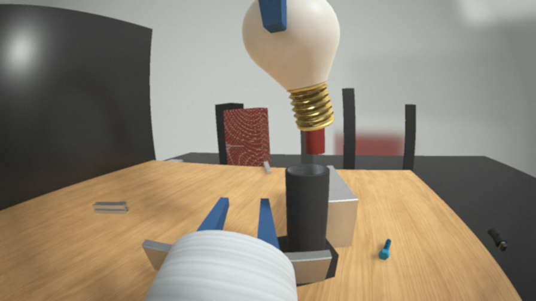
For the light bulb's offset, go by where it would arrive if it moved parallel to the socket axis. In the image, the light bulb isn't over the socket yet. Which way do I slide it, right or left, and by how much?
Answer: Left, 6 mm
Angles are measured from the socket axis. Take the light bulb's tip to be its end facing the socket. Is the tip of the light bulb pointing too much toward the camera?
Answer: No
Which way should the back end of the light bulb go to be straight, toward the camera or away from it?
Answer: Away from the camera, by 16.0°.
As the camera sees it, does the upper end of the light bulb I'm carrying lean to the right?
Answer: No
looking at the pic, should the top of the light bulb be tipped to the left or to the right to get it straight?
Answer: right
